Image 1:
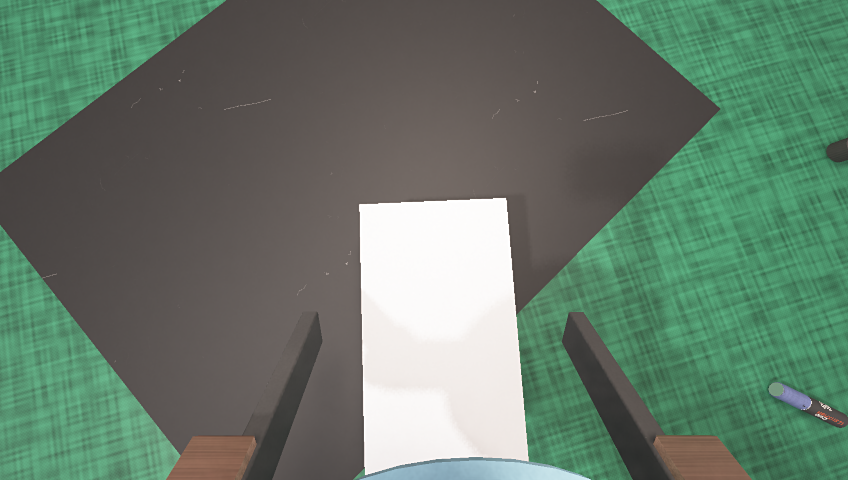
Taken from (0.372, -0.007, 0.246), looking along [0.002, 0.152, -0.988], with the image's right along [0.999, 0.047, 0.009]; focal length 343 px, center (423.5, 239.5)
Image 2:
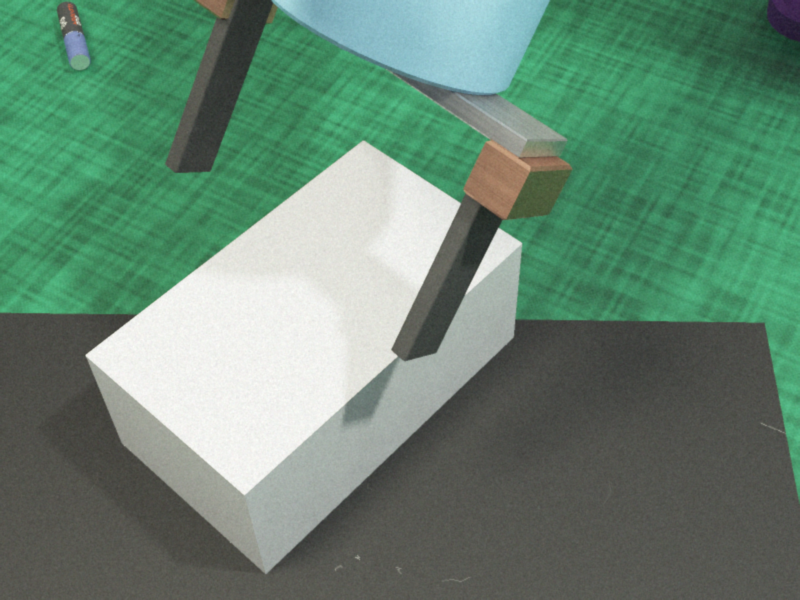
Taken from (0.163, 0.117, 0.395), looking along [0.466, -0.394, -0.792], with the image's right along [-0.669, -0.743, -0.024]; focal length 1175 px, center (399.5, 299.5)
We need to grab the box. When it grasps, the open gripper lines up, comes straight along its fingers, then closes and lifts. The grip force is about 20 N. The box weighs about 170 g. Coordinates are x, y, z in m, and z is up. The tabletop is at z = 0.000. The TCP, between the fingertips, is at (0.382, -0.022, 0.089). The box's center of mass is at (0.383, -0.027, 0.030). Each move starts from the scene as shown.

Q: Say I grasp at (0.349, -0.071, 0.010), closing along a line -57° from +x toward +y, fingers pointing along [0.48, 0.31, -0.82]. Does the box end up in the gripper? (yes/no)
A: no

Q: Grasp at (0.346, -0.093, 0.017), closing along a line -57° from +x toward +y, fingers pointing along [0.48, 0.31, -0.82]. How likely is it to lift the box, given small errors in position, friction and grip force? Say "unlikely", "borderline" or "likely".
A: unlikely

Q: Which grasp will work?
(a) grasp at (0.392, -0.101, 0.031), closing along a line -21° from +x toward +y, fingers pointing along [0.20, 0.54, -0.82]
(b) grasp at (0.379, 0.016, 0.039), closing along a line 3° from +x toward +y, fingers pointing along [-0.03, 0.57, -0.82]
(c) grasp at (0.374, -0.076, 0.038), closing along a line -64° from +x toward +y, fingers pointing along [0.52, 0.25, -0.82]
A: (b)
